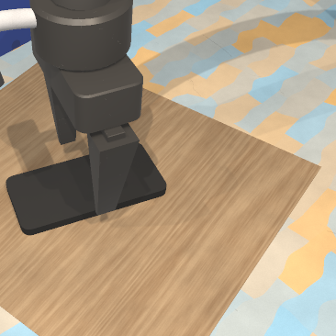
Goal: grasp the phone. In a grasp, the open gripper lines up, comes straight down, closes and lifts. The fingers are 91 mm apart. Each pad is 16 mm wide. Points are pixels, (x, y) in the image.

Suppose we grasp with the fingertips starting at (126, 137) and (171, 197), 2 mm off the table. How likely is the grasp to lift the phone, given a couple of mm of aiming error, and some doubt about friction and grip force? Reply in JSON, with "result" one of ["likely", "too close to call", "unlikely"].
{"result": "likely"}
